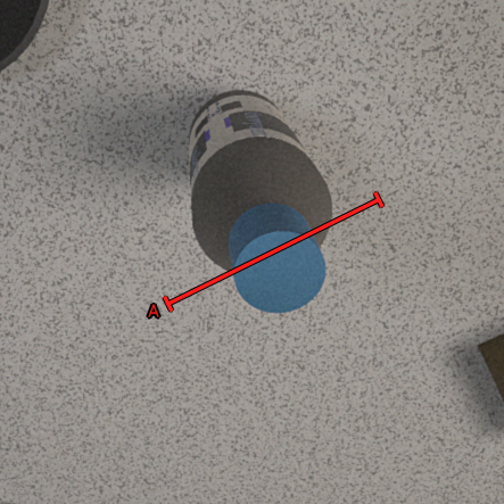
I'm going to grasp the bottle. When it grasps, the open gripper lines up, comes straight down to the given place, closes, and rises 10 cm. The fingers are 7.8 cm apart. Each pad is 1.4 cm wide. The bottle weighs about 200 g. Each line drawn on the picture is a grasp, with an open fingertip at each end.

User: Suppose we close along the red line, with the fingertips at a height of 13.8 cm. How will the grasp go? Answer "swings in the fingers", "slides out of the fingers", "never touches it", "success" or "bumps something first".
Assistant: success
